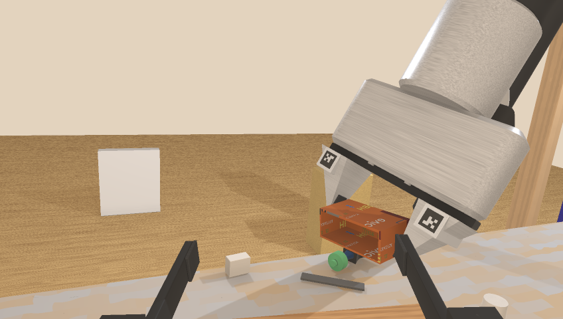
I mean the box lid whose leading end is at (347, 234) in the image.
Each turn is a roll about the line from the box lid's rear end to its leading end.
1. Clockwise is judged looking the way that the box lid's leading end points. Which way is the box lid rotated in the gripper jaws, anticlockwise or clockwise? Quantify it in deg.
15 degrees clockwise

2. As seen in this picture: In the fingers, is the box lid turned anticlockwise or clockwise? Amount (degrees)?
15 degrees anticlockwise
